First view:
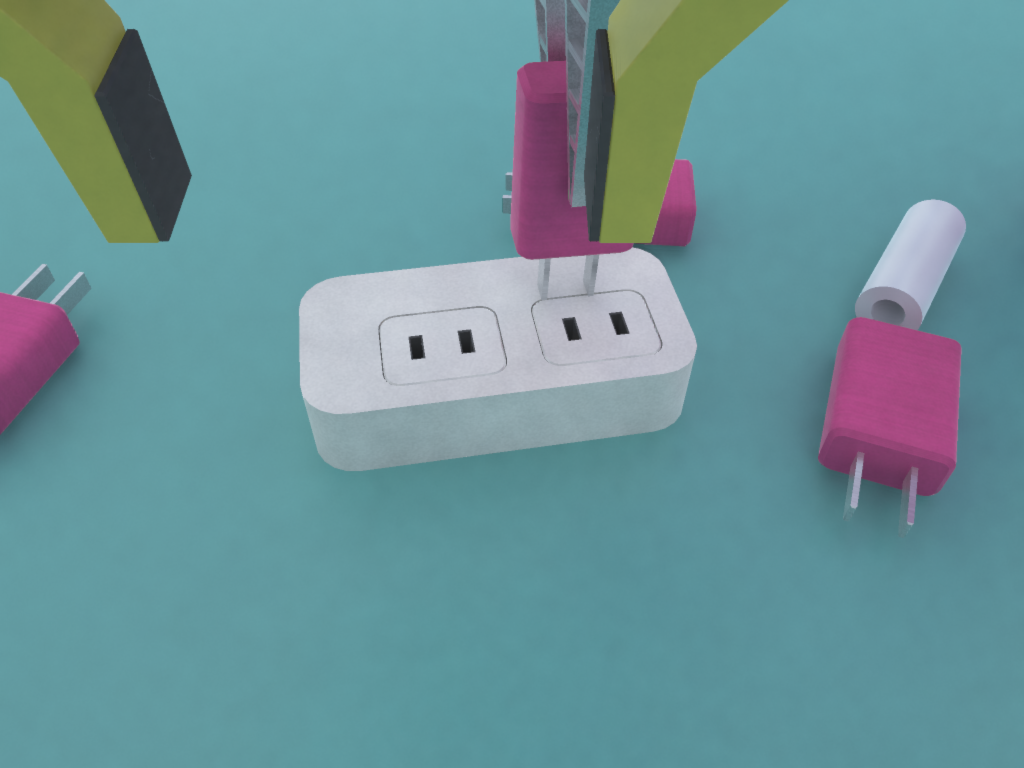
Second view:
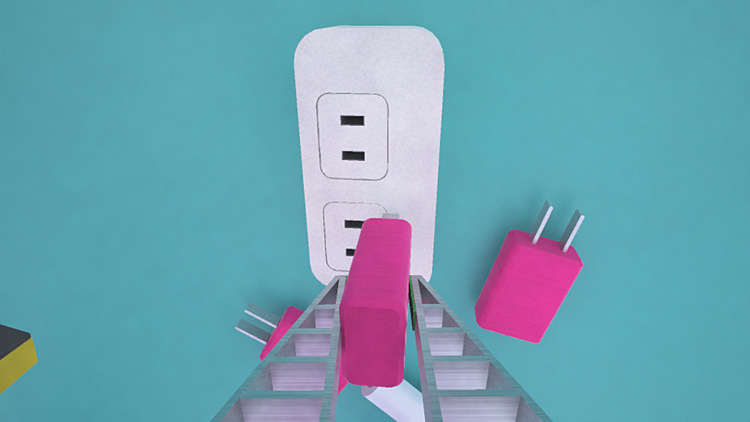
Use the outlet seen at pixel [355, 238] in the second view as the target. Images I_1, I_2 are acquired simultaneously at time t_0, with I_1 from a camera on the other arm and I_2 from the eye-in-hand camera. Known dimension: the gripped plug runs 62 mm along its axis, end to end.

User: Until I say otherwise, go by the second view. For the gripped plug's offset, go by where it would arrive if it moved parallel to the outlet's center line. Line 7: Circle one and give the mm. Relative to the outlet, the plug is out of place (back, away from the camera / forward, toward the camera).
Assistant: Forward, toward the camera, 8.3 mm
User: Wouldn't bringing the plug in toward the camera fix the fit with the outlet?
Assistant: No
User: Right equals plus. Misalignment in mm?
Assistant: 12.3 mm
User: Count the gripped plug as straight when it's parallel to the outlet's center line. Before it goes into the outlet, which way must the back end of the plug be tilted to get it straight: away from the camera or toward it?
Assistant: The back end must be tilted 2° toward the camera.
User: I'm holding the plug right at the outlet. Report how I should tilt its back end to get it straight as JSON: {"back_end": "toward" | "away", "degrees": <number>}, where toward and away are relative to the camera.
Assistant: {"back_end": "toward", "degrees": 2}
